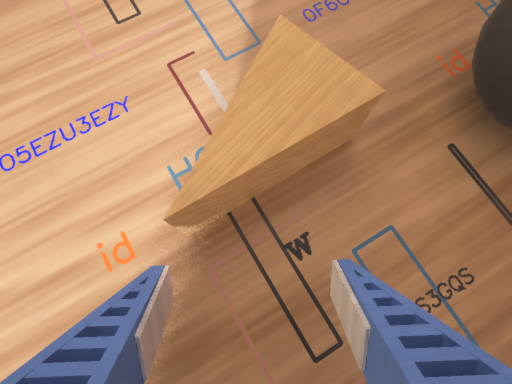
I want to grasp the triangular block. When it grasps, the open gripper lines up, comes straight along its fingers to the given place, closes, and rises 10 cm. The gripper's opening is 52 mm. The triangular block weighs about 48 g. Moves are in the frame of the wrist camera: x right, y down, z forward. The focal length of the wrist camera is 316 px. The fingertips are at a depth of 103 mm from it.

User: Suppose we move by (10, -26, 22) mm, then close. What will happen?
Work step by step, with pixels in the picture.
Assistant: Open fingertips: (211, 200) and (342, 196)
Their height above the table: 14 mm
Way in: a finger hits the triangular block at (184, 208).
Answer: A finger hits the triangular block on the way in.

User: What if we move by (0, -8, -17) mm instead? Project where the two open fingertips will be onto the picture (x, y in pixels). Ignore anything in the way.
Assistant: (155, 272) and (345, 265)

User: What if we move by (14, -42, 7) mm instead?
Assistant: (217, 155) and (365, 151)

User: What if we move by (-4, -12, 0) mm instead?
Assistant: (159, 245) and (318, 240)

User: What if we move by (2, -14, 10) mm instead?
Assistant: (185, 235) and (330, 230)
